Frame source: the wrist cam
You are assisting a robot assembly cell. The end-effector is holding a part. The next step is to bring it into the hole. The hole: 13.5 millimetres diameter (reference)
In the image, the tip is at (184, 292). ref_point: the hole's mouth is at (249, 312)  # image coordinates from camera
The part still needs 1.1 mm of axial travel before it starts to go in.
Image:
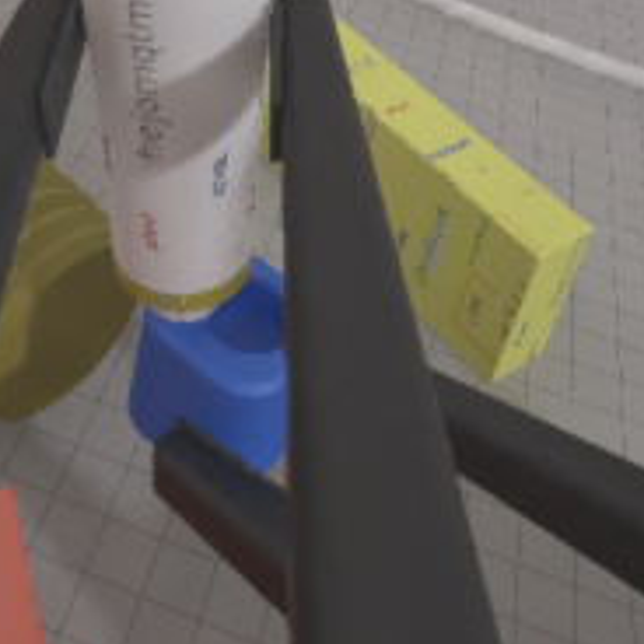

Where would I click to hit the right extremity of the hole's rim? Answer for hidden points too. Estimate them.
(293, 324)

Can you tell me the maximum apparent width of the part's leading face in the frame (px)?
75

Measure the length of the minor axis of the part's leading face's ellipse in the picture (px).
58

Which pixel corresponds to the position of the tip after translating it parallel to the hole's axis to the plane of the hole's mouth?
(183, 297)

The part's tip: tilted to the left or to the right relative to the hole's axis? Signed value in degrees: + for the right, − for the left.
10

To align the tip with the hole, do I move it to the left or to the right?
right

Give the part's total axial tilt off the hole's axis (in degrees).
10
